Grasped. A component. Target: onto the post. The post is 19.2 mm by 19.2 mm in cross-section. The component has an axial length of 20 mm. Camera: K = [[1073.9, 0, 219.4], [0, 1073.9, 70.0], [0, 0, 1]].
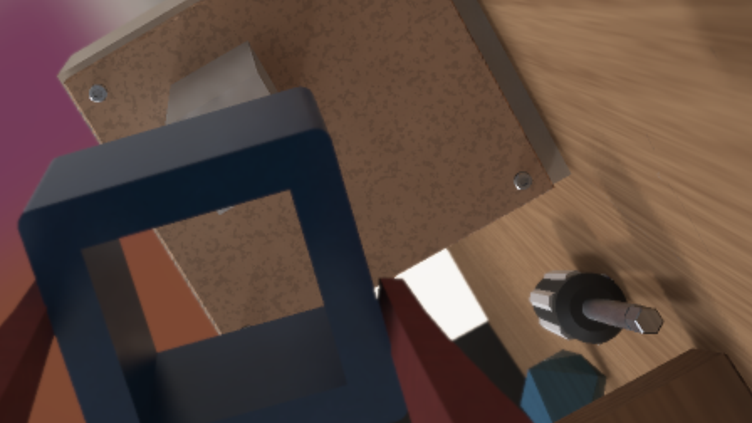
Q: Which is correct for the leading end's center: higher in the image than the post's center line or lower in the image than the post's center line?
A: higher
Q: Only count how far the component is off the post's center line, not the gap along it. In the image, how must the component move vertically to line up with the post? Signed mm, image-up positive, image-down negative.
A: -4 mm
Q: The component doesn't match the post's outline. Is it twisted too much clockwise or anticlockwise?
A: clockwise
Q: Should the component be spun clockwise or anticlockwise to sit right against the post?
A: anticlockwise
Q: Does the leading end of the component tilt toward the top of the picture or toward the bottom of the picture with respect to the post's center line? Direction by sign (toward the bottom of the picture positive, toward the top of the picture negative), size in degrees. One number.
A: -1
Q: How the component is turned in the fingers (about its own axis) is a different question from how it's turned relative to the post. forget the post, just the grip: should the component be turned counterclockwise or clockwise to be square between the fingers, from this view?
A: clockwise
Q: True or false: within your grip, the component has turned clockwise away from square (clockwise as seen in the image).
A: False
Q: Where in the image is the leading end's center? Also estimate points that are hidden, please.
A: (216, 247)
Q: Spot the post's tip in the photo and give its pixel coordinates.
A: (238, 144)
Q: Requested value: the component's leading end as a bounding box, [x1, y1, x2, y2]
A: [45, 82, 382, 402]
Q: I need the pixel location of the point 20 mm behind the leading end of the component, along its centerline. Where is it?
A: (216, 316)
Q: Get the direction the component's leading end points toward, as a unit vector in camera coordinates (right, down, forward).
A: [0.00, -0.19, 0.98]
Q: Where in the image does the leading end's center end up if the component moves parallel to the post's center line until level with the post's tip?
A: (210, 124)
